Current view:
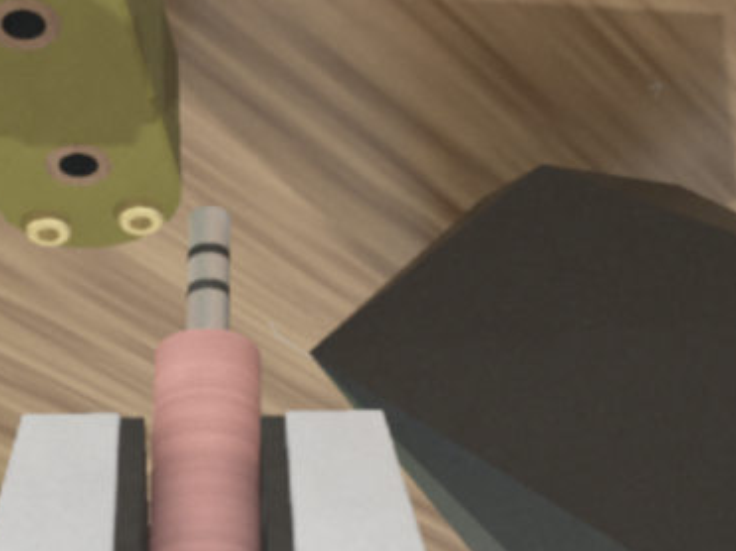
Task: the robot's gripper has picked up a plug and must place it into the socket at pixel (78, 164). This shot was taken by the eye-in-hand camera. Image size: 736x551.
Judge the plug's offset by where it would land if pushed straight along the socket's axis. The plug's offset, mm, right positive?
11.4 mm
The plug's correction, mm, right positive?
-11.4 mm
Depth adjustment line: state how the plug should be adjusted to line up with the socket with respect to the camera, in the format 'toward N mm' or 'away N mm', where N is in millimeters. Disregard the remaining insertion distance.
away 7.0 mm
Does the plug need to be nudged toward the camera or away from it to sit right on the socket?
Away from it
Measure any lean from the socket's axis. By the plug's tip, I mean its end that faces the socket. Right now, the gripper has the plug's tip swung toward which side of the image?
Right
